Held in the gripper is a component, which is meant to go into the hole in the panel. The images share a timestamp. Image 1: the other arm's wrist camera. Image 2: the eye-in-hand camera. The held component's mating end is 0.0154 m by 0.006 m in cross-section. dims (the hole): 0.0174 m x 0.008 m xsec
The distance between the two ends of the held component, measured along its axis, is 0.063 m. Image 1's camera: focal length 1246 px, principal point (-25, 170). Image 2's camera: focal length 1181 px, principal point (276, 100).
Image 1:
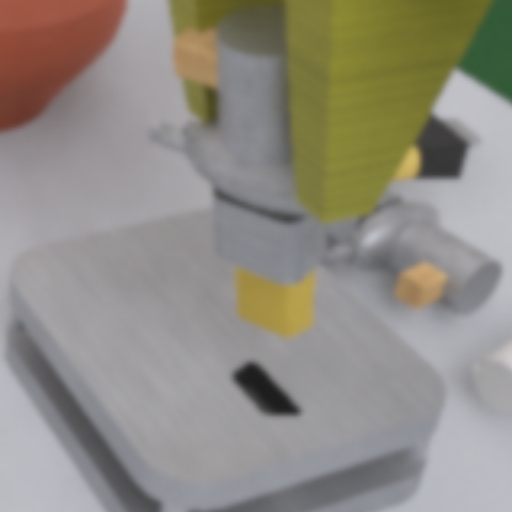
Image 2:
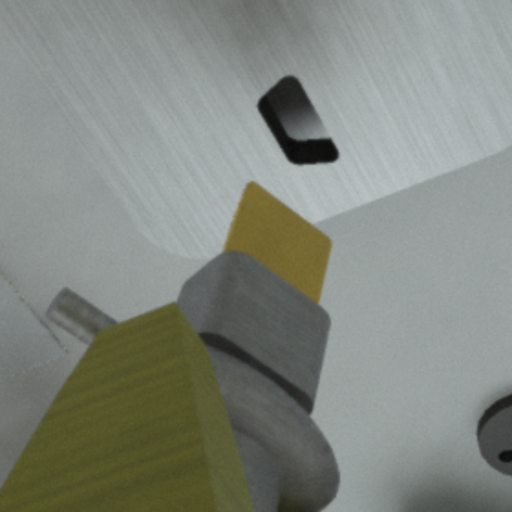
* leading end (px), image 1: (270, 319)
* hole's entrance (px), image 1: (263, 390)
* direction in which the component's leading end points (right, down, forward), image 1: [0.14, 0.80, 0.58]
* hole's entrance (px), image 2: (295, 125)
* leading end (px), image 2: (280, 220)
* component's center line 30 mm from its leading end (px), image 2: (234, 383)
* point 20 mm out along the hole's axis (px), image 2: (295, 202)
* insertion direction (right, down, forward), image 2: [0.02, -0.52, 0.85]
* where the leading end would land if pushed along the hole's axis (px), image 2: (282, 141)
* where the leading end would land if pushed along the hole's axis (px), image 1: (254, 399)

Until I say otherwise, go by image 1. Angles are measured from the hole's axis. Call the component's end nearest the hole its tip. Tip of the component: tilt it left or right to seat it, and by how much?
Left by 8°

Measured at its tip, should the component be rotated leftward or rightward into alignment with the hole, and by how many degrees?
Leftward, 8°

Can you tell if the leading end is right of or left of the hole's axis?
left

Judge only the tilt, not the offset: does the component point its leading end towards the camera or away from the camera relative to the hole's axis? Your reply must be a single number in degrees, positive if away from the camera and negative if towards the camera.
7

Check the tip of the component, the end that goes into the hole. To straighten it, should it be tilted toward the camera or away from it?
Toward the camera

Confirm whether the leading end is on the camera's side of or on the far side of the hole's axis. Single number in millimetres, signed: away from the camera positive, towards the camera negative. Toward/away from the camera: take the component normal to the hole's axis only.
-3.3

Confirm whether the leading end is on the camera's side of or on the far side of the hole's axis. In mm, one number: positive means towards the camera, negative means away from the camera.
3.3

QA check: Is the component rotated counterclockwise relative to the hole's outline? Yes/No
Yes

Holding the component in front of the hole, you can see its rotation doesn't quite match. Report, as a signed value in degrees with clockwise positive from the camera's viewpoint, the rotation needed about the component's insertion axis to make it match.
+24 degrees

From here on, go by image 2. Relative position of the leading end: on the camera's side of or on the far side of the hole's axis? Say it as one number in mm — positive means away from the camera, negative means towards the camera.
2.9

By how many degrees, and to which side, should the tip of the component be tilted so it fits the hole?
10° to the left

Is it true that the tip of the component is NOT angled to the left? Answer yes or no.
yes
